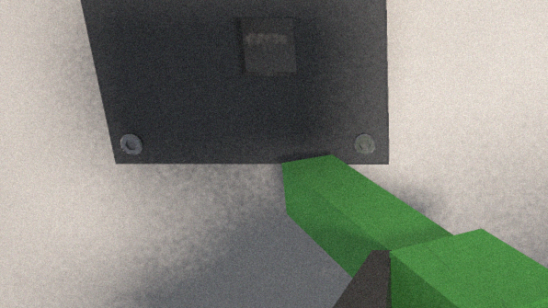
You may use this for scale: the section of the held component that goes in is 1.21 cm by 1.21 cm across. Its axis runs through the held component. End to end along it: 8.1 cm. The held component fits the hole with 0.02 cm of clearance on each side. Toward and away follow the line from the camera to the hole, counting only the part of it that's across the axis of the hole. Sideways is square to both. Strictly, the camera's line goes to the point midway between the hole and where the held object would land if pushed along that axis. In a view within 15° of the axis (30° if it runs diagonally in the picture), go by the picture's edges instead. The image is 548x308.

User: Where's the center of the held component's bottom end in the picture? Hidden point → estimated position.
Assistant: (308, 183)
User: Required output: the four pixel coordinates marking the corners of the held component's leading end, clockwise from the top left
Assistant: (284, 165), (327, 157), (330, 199), (288, 208)
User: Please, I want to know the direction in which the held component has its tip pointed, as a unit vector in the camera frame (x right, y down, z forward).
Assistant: [-0.49, -0.37, 0.79]
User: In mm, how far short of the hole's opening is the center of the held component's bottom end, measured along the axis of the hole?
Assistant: 9.0 mm
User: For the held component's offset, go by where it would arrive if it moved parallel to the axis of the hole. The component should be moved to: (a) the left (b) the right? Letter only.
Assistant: a
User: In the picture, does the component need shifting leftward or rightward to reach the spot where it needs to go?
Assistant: It needs shifting leftward.
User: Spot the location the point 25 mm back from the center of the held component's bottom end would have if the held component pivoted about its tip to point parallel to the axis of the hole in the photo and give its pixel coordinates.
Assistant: (289, 229)
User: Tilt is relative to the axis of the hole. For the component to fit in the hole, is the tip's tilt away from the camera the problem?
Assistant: Yes
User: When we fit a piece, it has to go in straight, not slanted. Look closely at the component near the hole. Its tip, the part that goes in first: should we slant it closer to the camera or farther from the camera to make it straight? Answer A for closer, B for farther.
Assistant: A
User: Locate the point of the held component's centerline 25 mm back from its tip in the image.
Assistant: (353, 219)
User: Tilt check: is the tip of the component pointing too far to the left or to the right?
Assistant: left
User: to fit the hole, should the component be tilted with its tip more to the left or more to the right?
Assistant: right
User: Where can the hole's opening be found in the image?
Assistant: (266, 47)
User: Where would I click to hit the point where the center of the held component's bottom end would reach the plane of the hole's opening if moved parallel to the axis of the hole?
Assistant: (313, 169)
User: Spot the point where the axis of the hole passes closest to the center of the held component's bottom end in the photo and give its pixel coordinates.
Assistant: (257, 55)
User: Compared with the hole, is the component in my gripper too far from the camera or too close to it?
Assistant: It's too far from the camera.
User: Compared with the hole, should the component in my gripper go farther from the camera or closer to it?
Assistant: It should go closer to the camera.
